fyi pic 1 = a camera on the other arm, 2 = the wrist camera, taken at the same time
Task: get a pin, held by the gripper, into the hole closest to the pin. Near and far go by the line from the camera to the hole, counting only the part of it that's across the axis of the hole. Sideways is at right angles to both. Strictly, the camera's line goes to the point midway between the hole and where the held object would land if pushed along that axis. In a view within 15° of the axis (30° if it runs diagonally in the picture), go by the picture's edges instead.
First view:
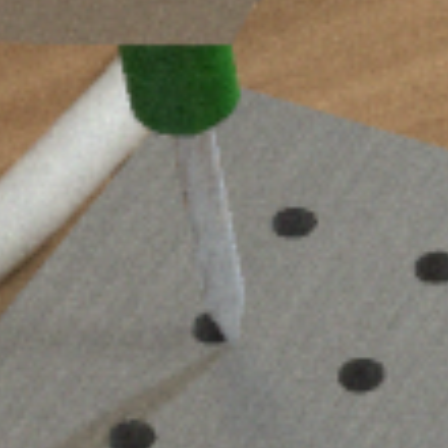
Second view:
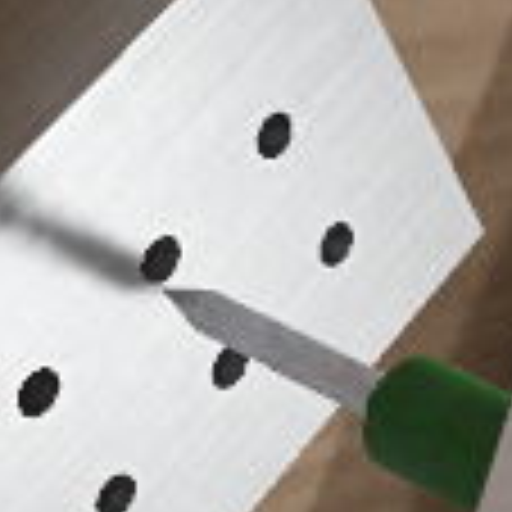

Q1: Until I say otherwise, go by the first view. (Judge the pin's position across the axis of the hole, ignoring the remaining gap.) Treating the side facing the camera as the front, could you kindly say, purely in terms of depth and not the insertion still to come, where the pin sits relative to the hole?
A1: In front of it

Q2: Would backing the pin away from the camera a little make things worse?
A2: No

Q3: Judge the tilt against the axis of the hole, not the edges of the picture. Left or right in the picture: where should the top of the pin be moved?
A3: Right

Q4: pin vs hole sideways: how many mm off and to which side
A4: 1.1 mm, right

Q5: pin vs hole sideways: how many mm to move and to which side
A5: 1.1 mm, left
